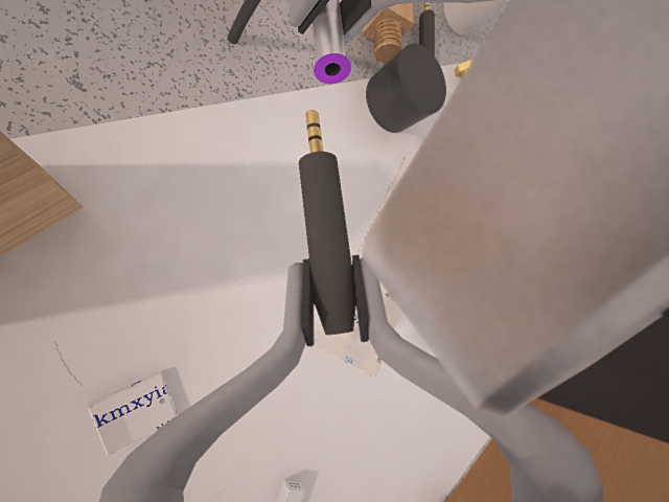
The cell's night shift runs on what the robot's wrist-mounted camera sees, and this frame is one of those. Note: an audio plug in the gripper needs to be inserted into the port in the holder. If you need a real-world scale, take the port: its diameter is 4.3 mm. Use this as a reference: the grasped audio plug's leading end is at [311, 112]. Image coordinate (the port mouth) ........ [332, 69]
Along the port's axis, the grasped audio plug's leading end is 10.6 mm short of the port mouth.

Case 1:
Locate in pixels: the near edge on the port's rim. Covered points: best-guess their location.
[332, 62]

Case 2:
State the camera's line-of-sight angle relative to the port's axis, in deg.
47

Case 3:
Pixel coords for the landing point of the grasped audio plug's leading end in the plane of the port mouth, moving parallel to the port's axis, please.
[308, 77]

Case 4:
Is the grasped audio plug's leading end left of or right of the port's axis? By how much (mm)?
7 mm left

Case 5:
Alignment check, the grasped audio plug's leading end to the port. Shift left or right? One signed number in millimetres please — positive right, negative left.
+7

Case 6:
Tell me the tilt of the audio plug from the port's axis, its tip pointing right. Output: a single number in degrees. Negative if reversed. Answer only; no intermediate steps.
-1

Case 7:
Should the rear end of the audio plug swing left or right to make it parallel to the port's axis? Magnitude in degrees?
1° left

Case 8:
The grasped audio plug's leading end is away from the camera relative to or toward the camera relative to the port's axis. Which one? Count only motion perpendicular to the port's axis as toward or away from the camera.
Away

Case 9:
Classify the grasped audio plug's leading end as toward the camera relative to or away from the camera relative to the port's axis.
Away
